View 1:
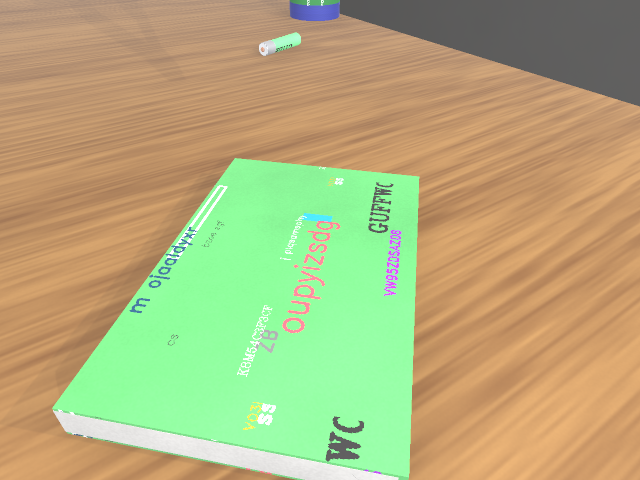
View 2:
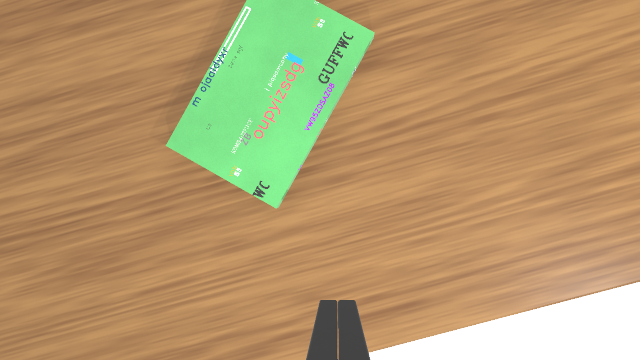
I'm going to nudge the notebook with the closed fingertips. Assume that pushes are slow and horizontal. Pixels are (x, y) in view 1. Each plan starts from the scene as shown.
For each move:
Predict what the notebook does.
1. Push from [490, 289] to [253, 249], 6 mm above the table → It slides, and turns counterclockwise by about 30° (seen from above).
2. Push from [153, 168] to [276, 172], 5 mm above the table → It slides, and turns clockwise by about 15° (seen from above).
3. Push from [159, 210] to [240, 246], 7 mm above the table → It slides along with almost no turn.
